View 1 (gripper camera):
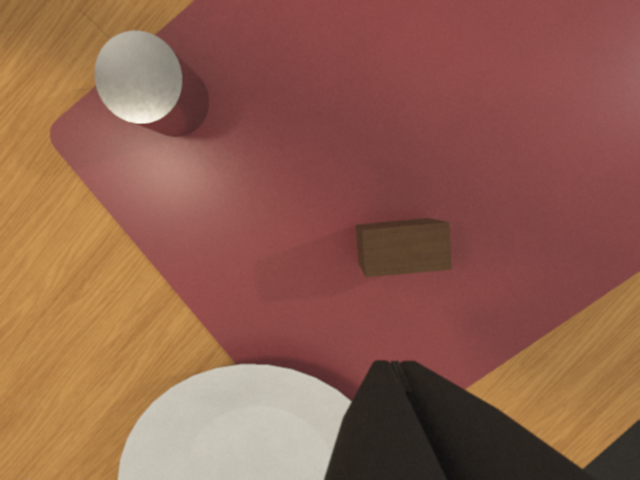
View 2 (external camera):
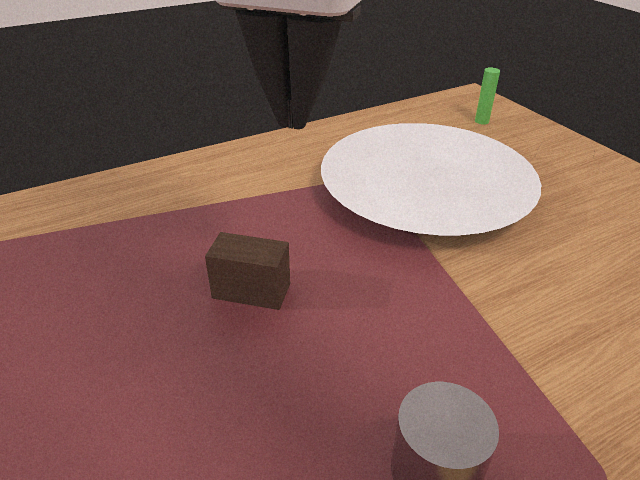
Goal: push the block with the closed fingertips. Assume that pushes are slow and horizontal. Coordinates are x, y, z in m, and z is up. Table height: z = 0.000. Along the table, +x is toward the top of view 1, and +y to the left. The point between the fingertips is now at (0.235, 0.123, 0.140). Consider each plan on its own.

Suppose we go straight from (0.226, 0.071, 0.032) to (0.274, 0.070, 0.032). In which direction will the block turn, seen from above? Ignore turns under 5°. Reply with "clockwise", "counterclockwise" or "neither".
counterclockwise

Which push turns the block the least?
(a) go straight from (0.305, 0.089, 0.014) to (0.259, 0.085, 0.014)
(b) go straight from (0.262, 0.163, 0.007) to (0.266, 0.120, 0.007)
(b)

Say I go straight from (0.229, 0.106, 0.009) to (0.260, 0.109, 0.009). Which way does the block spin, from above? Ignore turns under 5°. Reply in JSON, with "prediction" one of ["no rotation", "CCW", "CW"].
{"prediction": "CW"}

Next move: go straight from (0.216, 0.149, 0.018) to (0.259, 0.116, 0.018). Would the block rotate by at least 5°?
Yes

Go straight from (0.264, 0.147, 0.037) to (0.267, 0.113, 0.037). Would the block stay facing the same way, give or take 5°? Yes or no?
Yes

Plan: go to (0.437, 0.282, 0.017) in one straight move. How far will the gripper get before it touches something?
About 0.208 m
